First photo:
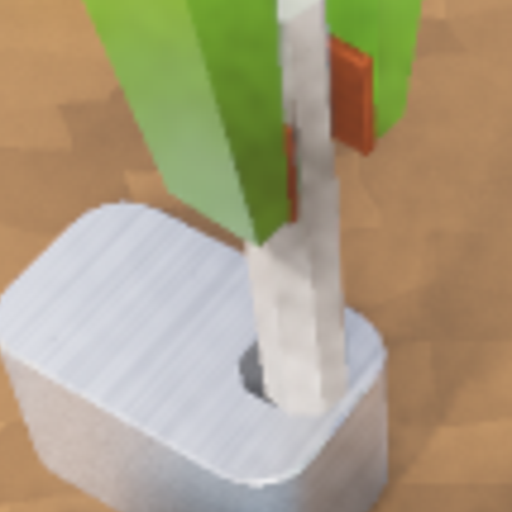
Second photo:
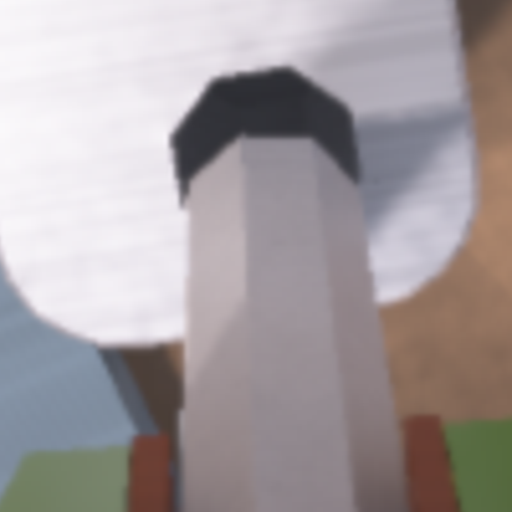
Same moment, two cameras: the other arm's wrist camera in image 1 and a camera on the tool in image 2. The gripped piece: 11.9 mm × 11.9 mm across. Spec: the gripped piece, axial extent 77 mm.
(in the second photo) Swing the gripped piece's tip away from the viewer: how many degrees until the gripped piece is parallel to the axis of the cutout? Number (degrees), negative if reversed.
0
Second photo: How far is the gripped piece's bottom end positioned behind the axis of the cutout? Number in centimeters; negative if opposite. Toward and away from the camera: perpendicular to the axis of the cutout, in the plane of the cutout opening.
0.44
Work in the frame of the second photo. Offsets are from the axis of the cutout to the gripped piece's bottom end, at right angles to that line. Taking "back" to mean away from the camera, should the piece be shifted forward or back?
forward
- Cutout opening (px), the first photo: (283, 367)
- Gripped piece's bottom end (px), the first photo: (307, 380)
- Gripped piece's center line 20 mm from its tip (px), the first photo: (299, 299)
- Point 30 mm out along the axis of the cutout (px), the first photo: (268, 240)
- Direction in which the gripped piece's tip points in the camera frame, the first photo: [0.00, 0.61, 0.79]
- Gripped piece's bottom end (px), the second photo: (272, 219)
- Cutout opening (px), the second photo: (265, 158)
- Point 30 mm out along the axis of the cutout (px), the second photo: (275, 320)
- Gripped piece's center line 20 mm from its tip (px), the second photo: (279, 327)
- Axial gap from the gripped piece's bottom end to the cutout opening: 0.01 cm
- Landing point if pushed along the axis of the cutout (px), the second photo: (272, 218)
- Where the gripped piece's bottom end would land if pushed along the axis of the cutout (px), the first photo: (307, 381)
